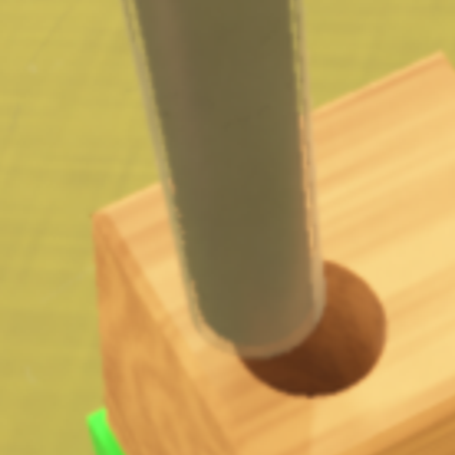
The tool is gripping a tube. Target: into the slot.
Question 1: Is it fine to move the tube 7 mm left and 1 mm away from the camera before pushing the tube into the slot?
No. That move goes the wrong way. Swing the tube's rear end 7 degrees right, pivoting on its tip. Move the tube 7 mm right and 1 mm away from the camera. Then guide it straight in.
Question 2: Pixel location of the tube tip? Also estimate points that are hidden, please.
[256, 301]
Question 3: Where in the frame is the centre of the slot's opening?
[308, 326]
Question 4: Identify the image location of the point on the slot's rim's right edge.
[387, 337]
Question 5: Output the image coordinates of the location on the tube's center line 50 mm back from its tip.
[221, 59]
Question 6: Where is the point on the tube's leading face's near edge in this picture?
[248, 355]
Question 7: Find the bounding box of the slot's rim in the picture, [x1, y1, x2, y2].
[230, 258, 387, 397]
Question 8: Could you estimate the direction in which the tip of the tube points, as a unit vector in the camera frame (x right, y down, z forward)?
[0.12, 0.41, 0.91]
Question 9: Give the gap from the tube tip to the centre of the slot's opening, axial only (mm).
7 mm
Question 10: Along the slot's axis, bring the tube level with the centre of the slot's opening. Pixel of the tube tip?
[253, 327]
